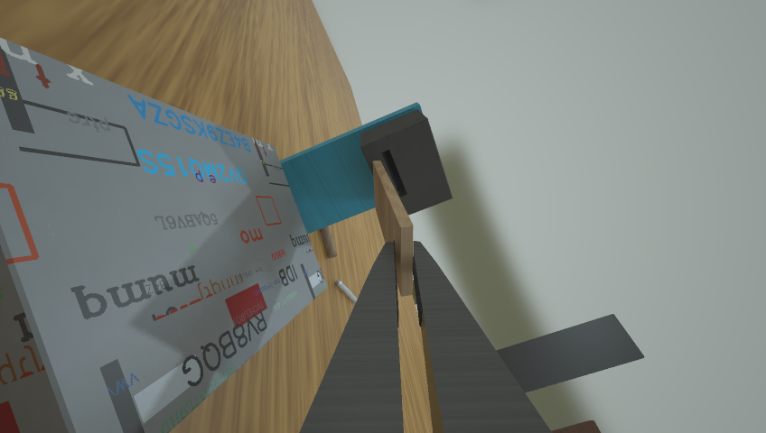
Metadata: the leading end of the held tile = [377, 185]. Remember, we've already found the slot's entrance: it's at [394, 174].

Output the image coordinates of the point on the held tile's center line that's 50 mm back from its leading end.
[389, 217]
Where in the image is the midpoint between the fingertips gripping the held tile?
[402, 246]
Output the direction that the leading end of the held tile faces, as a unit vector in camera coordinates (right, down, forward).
[-0.16, -0.44, 0.89]
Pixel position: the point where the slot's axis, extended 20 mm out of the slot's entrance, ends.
[398, 185]
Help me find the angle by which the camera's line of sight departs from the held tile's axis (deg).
22°
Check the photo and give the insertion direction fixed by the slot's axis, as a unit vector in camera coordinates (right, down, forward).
[-0.08, -0.47, 0.88]
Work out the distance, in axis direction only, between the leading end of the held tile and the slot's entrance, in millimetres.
2.6 mm
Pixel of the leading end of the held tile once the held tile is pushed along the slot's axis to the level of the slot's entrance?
[377, 184]
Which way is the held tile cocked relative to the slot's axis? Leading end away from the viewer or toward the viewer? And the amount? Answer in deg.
away, 1°
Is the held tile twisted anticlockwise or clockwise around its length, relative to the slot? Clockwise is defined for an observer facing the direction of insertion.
clockwise
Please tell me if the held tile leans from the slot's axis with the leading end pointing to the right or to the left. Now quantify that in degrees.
left, 5°
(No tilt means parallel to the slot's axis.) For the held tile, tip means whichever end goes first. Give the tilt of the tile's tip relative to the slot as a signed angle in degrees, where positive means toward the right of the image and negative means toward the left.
-5°
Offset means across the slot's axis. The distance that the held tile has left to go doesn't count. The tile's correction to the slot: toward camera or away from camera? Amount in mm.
Toward camera, 4.5 mm.
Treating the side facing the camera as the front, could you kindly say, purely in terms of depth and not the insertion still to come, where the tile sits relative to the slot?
Behind it
